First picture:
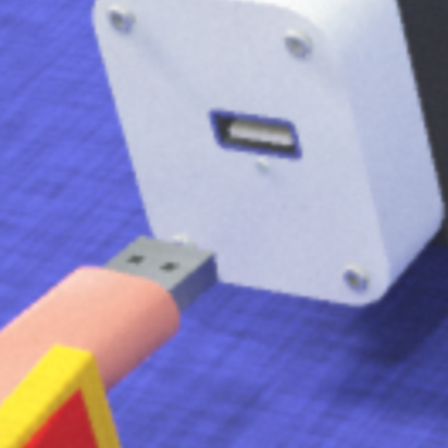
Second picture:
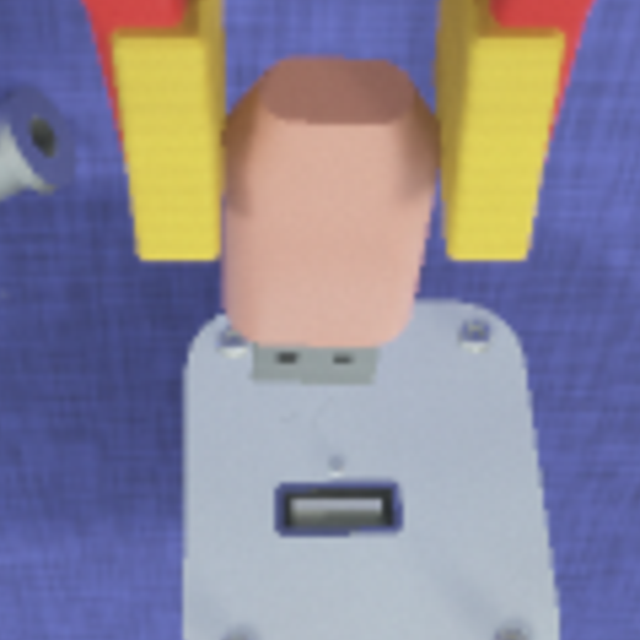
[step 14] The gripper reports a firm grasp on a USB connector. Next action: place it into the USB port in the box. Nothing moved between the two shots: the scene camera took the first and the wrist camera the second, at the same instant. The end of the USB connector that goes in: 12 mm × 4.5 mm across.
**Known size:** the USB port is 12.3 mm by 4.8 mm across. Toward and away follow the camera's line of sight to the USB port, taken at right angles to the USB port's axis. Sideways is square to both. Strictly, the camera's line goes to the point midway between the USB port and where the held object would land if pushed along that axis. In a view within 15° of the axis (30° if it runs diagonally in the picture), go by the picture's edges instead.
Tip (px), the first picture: (180, 257)
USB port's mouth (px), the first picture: (255, 134)
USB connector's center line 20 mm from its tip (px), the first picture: (90, 331)
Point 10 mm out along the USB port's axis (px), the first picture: (216, 175)
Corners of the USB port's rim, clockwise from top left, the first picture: (213, 114), (289, 125), (297, 154), (221, 142)
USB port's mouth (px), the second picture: (337, 508)
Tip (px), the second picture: (312, 364)
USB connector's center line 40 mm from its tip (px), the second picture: (333, 129)
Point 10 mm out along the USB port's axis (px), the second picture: (340, 462)
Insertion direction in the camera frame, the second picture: [-0.01, 0.60, 0.80]
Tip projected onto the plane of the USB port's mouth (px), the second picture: (309, 488)
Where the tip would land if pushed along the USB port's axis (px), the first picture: (277, 152)
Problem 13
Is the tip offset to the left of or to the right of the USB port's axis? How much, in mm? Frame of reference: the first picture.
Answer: Right, 3.9 mm
